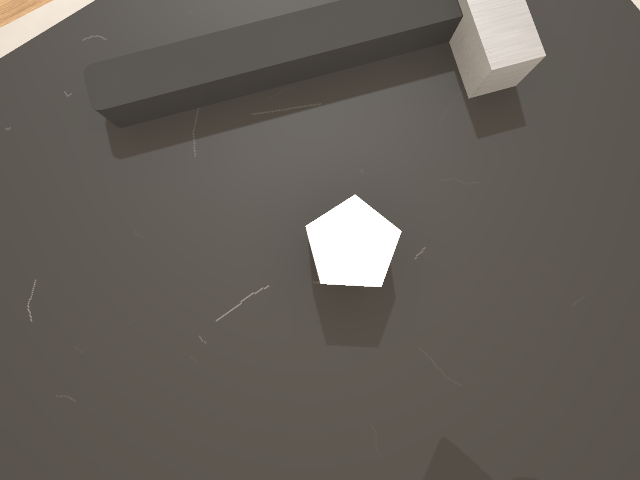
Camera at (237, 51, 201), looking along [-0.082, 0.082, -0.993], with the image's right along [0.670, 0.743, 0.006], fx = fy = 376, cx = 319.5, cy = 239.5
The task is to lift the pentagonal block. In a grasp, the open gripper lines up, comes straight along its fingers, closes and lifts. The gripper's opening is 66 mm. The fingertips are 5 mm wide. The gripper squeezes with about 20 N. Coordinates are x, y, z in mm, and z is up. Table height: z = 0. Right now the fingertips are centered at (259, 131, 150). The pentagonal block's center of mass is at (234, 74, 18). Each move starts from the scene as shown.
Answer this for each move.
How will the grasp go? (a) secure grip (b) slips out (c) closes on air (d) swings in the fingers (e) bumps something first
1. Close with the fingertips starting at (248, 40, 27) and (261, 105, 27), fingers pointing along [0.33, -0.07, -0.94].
b
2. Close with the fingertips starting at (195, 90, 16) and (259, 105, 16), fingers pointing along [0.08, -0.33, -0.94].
c
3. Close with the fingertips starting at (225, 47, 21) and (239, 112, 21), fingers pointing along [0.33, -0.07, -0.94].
a
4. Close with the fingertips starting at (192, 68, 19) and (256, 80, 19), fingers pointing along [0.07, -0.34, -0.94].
a
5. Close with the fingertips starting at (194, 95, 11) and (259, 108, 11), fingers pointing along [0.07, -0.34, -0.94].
c
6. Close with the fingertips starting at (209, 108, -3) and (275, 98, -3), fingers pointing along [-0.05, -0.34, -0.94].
e
